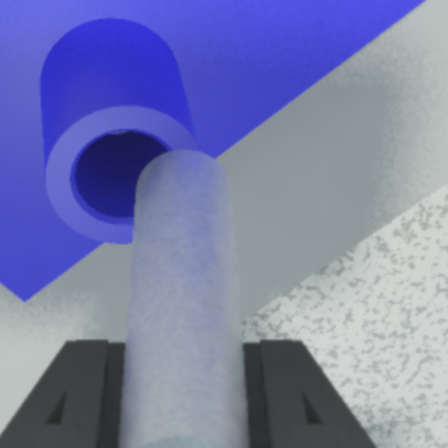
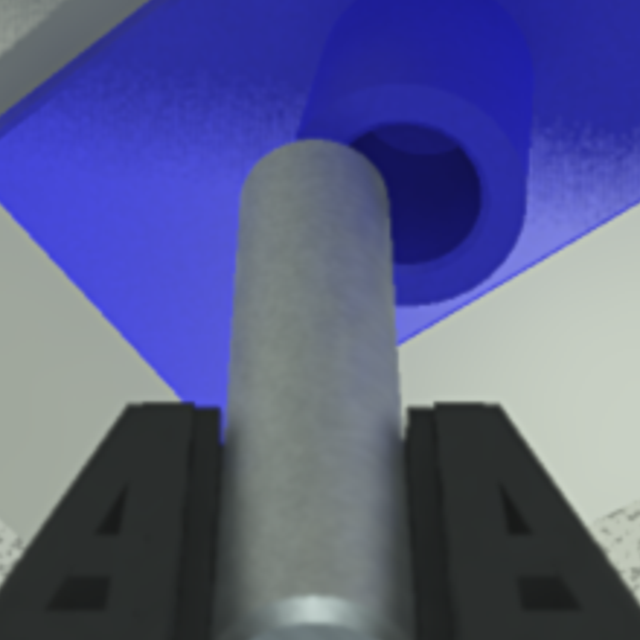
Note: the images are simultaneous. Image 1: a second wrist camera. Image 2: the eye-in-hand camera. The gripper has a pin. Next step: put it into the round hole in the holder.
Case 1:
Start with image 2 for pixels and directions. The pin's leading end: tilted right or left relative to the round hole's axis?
left
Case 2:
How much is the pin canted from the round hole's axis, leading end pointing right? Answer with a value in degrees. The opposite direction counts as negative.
-8
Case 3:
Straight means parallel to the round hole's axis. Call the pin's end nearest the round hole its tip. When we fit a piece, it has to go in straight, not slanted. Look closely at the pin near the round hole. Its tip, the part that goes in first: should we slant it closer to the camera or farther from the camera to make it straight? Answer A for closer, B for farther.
B
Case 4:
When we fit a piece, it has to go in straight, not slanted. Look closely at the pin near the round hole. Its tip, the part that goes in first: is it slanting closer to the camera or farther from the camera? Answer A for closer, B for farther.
A
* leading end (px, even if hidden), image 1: (184, 189)
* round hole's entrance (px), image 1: (125, 178)
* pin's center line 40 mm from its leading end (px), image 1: (184, 404)
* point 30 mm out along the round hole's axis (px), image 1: (151, 338)
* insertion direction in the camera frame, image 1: [-0.13, -0.69, 0.71]
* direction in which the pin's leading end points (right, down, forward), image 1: [0.00, -0.65, 0.76]
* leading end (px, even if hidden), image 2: (313, 200)
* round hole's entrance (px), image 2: (403, 200)
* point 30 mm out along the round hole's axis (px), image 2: (365, 410)
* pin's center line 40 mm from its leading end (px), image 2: (313, 543)
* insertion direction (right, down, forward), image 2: [0.13, -0.60, 0.79]
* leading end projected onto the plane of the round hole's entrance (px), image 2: (317, 187)
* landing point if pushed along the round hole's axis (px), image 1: (181, 179)
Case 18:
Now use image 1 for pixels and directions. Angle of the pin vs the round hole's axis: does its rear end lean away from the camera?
no
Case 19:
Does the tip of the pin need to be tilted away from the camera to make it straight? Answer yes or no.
no
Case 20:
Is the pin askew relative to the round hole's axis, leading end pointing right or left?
right
